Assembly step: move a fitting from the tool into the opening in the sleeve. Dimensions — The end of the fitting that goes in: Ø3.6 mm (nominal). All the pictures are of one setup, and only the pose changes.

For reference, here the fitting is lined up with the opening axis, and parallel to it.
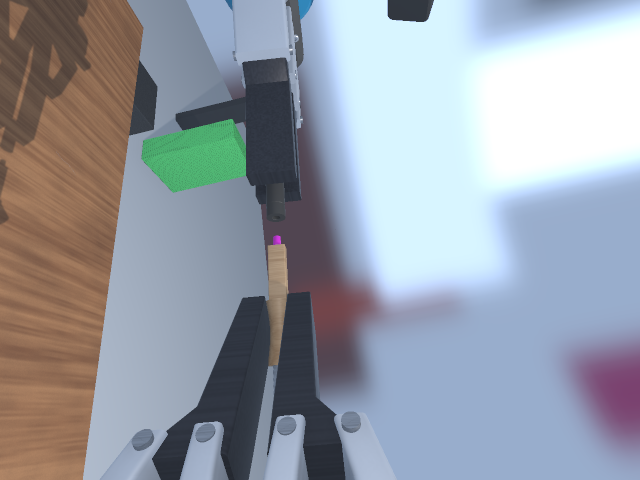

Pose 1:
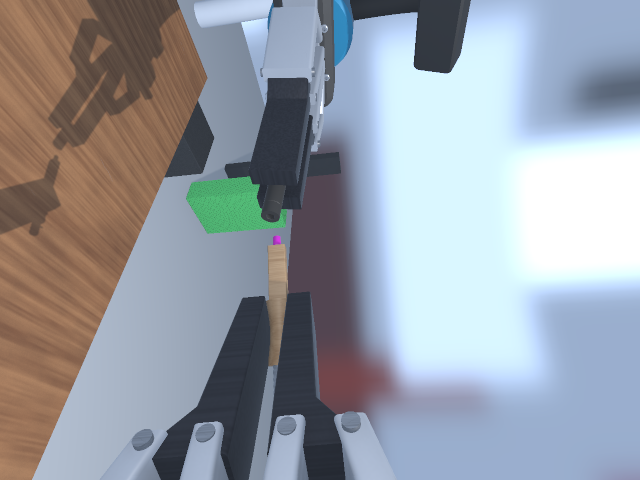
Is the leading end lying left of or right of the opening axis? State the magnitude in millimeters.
right, 4.8 mm
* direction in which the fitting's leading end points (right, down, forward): [-0.08, -0.92, 0.39]

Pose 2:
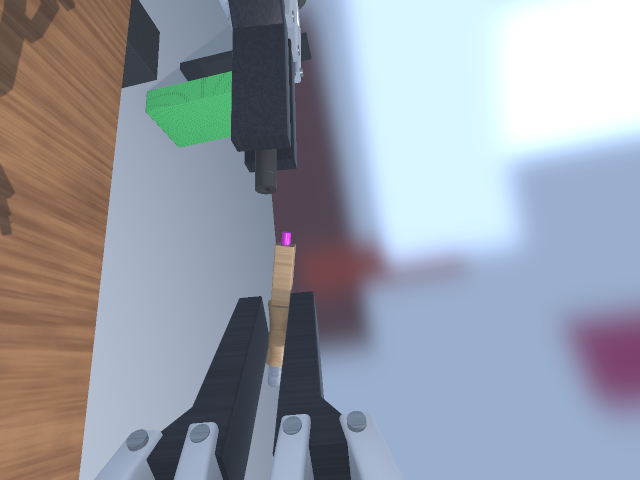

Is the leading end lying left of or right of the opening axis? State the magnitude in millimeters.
right, 8.2 mm
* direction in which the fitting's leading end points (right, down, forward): [0.09, -0.98, -0.19]

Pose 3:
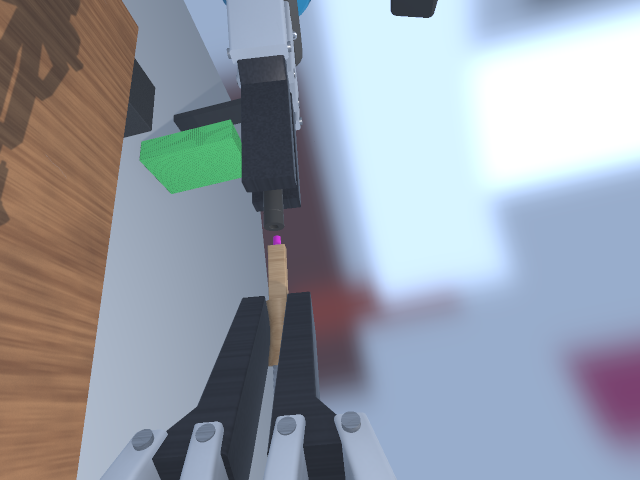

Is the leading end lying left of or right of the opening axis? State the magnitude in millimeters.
right, 1.0 mm
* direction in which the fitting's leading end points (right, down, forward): [-0.08, -0.92, 0.39]

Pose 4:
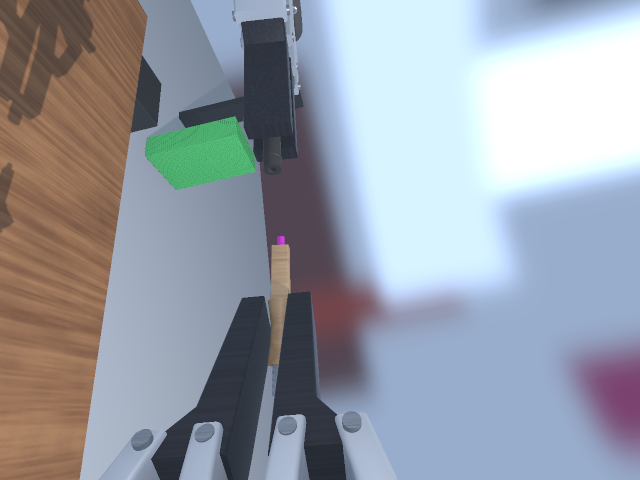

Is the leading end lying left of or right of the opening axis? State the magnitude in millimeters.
right, 3.1 mm
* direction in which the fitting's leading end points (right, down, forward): [-0.04, -0.91, 0.40]

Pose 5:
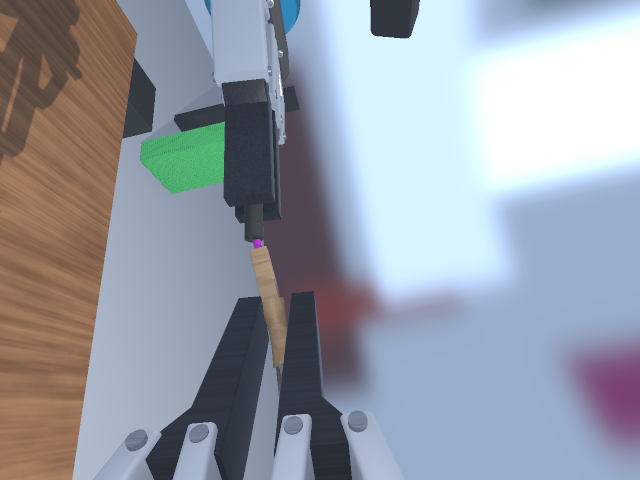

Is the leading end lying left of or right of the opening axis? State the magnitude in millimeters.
right, 1.2 mm
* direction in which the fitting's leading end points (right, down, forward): [-0.29, -0.88, 0.39]

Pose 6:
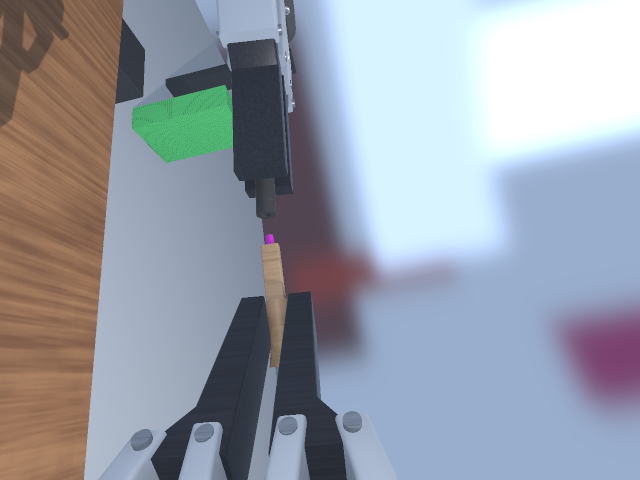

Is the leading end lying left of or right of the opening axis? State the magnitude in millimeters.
right, 0.9 mm
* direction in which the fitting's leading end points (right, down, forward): [-0.15, -0.94, 0.31]

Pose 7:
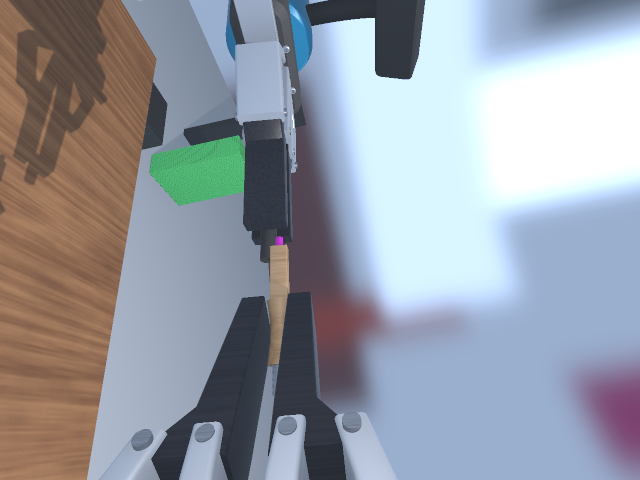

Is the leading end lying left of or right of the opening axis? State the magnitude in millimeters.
right, 5.3 mm
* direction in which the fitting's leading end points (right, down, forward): [-0.06, -0.90, 0.42]
